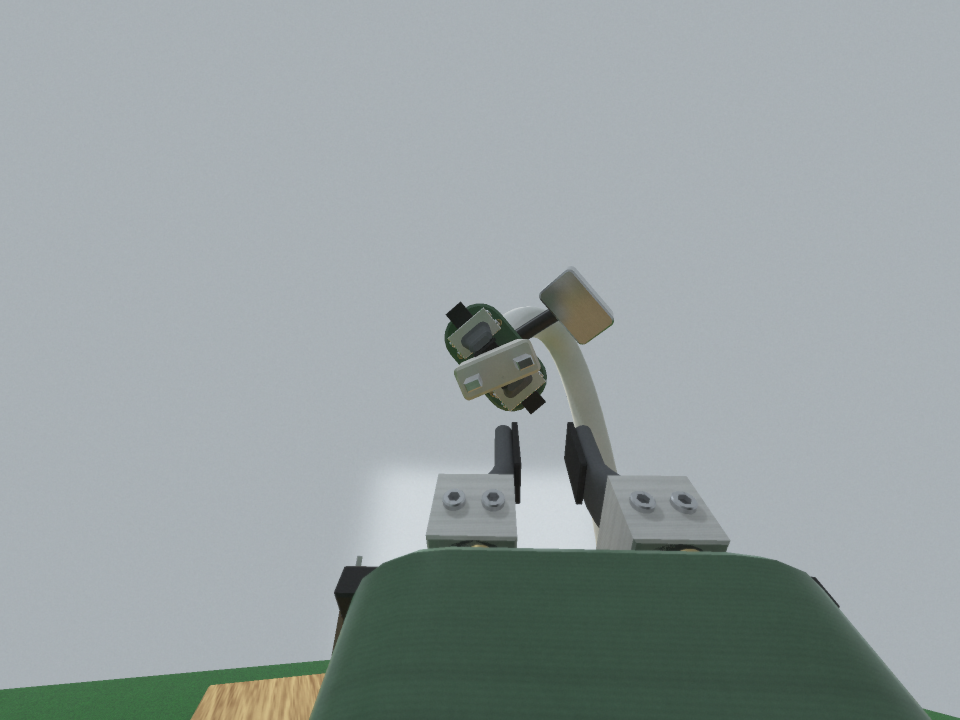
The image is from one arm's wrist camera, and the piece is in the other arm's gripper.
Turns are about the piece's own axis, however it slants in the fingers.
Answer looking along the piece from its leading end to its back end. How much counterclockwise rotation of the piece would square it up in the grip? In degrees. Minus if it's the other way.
18
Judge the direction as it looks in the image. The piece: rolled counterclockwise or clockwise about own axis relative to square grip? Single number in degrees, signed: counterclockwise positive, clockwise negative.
-18
